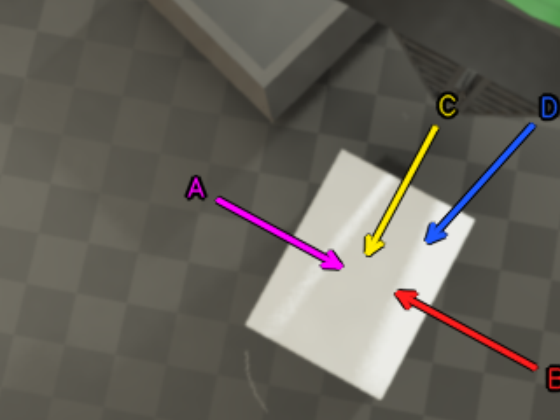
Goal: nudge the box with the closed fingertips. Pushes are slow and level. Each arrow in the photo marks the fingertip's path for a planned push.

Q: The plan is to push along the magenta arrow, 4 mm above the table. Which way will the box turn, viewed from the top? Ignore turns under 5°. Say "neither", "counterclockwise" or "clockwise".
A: neither
